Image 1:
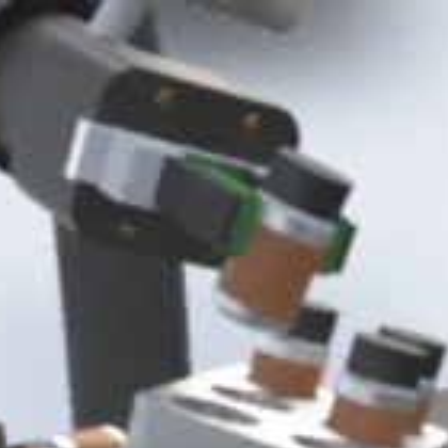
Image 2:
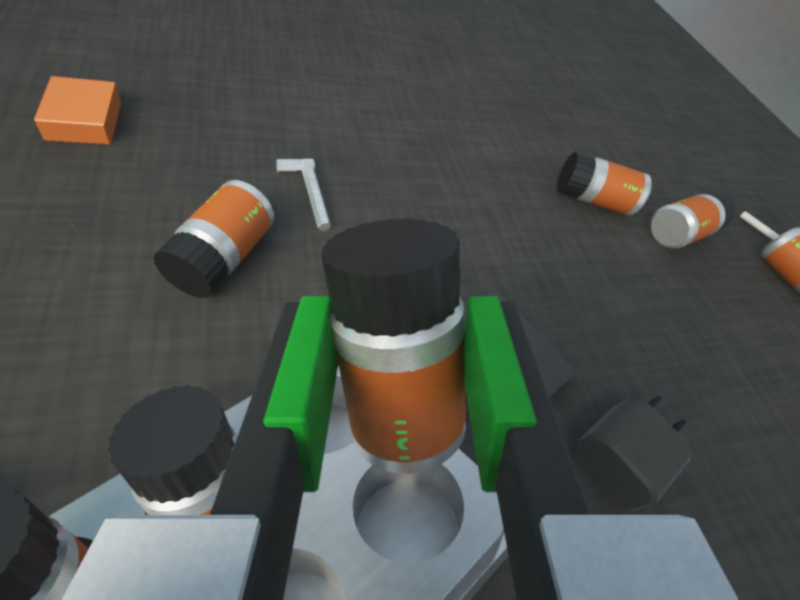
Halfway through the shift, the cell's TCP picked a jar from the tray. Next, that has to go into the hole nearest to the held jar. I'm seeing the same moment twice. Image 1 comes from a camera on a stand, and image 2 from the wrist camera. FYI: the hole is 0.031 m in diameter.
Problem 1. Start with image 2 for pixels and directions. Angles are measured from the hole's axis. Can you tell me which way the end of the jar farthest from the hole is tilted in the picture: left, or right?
Left

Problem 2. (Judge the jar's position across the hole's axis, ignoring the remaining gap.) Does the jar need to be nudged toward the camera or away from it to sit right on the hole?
Toward it

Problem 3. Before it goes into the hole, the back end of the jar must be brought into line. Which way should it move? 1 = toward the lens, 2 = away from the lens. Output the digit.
1
